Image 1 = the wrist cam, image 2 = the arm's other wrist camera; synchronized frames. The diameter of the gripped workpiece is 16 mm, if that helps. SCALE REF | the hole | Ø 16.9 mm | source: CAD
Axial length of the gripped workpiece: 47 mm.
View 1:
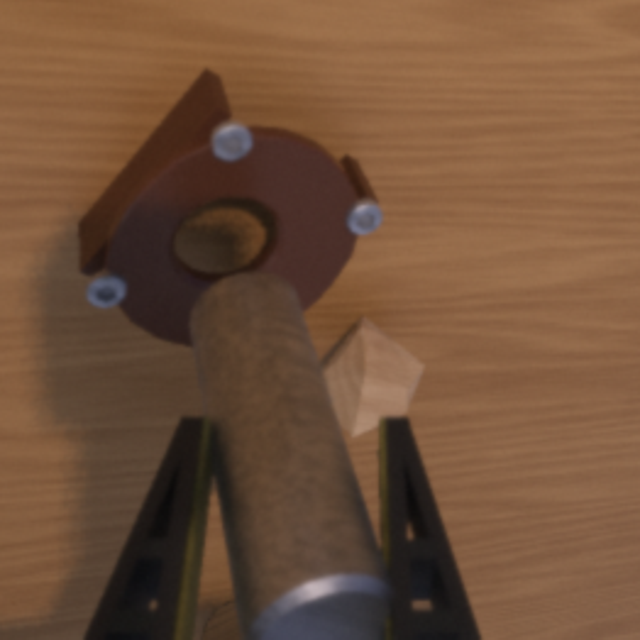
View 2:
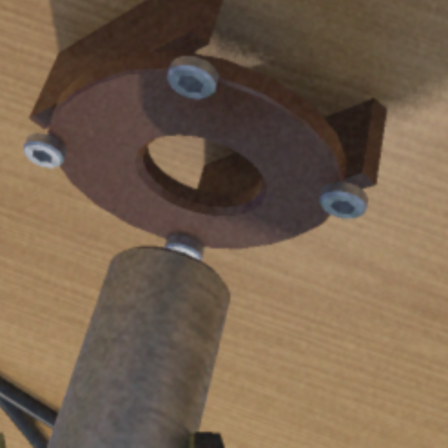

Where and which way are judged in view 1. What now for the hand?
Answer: It's lined up and straight, so push it straight in.
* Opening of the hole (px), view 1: [227, 244]
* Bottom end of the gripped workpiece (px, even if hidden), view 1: [244, 311]
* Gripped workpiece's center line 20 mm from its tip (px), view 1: [271, 422]
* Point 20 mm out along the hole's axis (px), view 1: [249, 334]
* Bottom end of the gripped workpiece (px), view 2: [171, 276]
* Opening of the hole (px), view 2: [200, 177]
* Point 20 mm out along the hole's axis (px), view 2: [161, 309]
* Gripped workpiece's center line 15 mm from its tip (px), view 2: [138, 389]
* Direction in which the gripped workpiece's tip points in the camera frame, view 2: [0.27, -0.71, 0.65]
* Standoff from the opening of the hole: 15 mm
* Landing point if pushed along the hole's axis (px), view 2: [200, 177]
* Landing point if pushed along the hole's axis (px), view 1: [227, 244]
